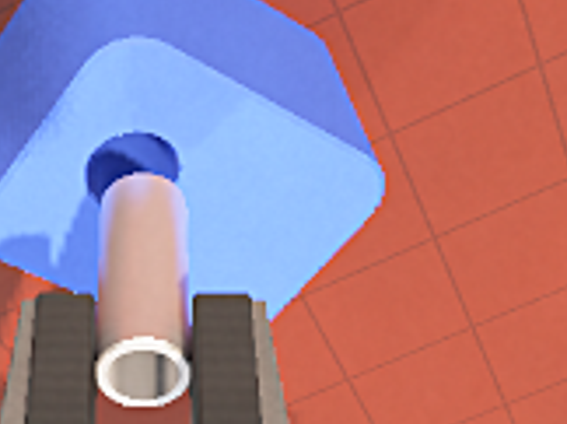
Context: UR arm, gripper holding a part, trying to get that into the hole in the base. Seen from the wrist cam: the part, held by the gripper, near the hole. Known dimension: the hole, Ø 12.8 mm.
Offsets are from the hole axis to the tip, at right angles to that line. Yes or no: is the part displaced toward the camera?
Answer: Yes

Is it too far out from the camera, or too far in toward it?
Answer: Too far in toward the camera, 3 mm.

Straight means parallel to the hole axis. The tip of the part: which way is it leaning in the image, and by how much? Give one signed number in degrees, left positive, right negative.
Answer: -7.5°

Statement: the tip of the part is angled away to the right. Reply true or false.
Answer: true
